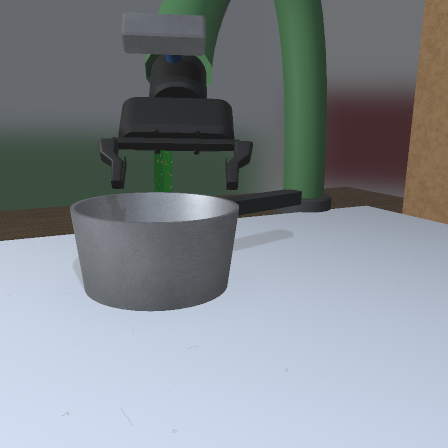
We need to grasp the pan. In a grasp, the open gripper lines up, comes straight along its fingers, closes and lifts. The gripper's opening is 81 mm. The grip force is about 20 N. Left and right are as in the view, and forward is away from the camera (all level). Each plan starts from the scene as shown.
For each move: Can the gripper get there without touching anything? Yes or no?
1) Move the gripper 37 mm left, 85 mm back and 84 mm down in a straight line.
No
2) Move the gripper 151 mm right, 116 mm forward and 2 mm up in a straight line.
Yes
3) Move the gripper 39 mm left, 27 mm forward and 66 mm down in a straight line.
No
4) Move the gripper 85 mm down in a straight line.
No
